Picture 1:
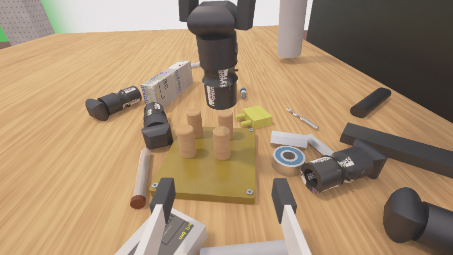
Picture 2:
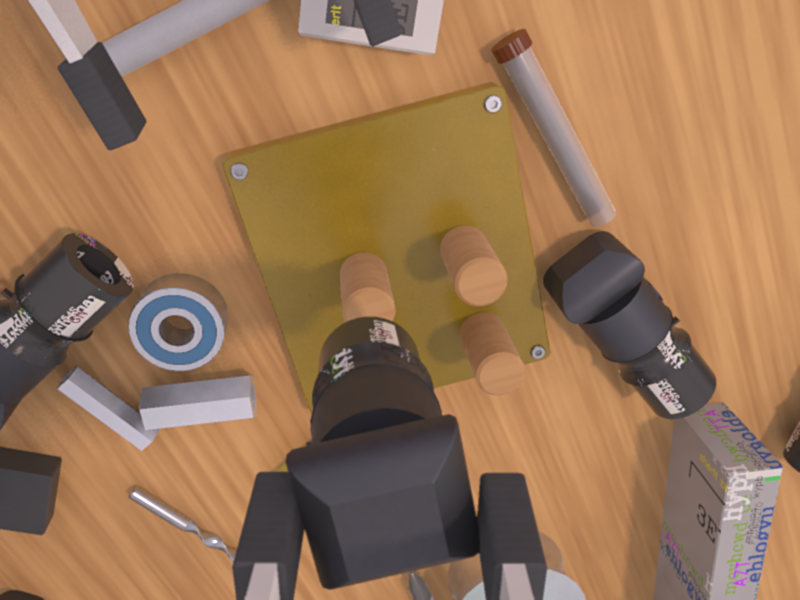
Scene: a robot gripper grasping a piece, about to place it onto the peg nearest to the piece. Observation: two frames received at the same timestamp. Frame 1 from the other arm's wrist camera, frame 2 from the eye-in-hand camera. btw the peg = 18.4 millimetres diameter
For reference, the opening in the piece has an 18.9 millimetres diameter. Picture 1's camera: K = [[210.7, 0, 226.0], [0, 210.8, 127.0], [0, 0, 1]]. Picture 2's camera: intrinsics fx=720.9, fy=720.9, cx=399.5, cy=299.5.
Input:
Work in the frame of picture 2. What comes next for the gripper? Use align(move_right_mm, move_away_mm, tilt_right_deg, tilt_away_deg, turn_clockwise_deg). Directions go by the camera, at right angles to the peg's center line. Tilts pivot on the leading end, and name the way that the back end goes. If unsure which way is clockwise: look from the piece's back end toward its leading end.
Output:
align(2.1, 0.3, 0, 7, 0)
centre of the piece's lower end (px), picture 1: [221, 101]
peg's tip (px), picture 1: [221, 130]
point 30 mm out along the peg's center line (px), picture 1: [220, 105]
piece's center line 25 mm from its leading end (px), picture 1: [219, 77]
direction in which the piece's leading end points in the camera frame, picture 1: [0.06, 0.76, 0.65]
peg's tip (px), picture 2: [369, 313]
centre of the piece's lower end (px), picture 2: [369, 363]
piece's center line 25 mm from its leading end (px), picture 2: [373, 399]
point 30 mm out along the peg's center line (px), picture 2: [375, 355]
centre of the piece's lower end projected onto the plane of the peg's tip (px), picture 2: [362, 313]
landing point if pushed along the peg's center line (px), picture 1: [223, 130]

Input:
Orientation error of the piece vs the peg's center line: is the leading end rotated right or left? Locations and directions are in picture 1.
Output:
right

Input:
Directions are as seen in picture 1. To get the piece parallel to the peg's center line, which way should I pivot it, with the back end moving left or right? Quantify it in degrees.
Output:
2° right
